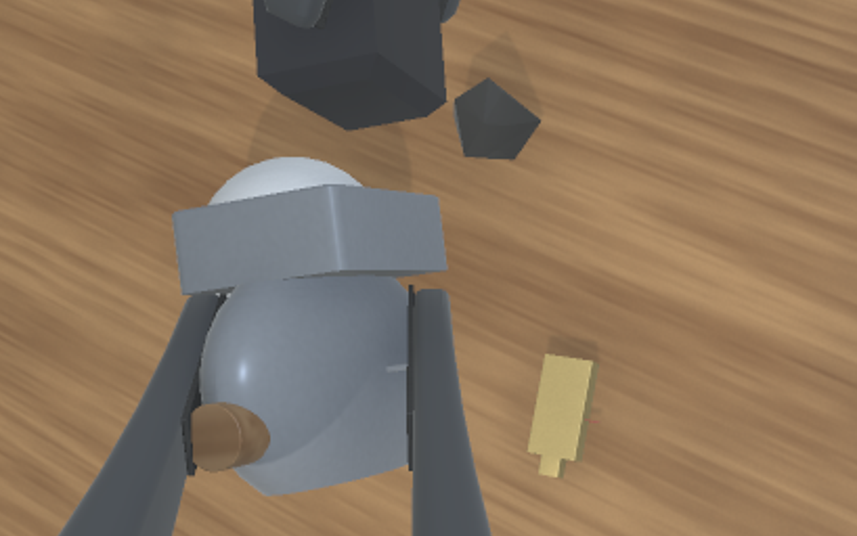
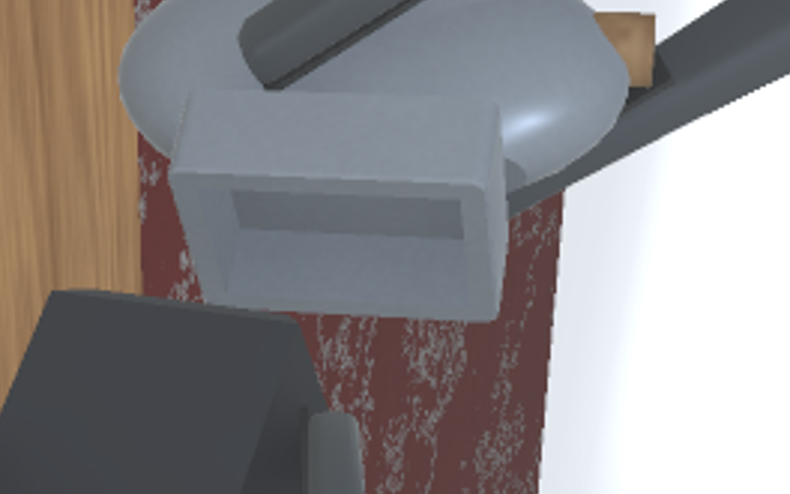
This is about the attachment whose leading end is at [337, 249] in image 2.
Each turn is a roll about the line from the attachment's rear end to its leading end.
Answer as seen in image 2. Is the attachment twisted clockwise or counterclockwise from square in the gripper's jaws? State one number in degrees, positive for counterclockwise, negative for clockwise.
-24

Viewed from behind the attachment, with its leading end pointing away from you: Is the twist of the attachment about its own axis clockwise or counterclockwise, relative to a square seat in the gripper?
counterclockwise

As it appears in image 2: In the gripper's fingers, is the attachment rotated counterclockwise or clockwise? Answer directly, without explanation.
clockwise
